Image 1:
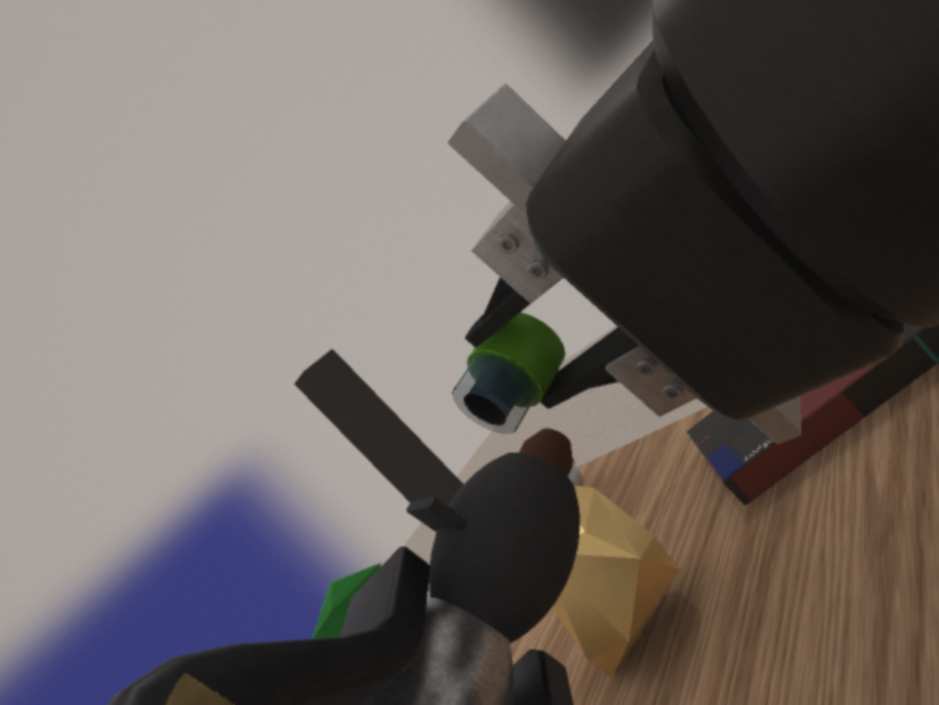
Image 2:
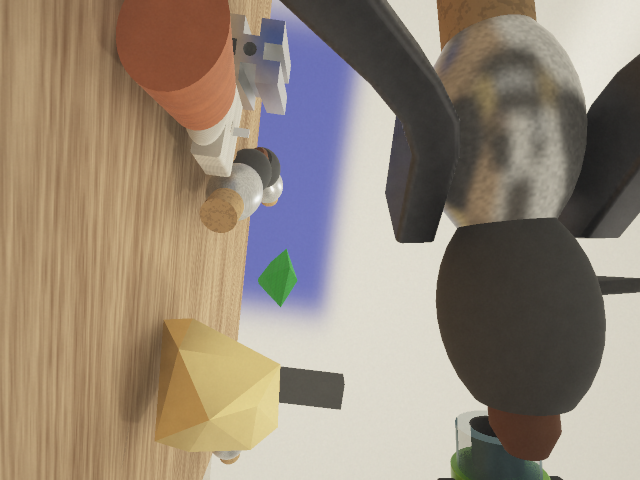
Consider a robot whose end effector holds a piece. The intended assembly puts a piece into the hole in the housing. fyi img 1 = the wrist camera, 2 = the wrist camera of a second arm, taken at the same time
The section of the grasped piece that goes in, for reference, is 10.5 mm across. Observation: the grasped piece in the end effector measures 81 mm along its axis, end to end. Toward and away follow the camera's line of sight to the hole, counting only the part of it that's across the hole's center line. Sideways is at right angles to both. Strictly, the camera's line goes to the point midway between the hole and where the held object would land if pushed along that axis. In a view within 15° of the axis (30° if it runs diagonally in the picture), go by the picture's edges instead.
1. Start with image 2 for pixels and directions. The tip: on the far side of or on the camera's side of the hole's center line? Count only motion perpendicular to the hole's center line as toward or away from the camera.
camera's side
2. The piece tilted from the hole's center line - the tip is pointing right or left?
right
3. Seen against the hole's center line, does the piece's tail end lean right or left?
left
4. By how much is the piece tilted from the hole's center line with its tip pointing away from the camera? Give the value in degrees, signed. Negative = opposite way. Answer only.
1
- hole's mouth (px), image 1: [484, 410]
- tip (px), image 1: [555, 438]
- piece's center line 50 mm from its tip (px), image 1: [432, 699]
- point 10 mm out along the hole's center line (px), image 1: [463, 442]
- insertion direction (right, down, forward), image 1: [0.49, -0.71, 0.50]
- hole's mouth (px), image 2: [495, 426]
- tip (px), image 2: [526, 449]
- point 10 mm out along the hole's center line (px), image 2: [493, 383]
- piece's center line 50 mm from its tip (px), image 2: [497, 151]
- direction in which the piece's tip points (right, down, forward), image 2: [0.07, 1.00, -0.05]
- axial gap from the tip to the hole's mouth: 8.5 mm
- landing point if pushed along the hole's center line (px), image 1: [572, 405]
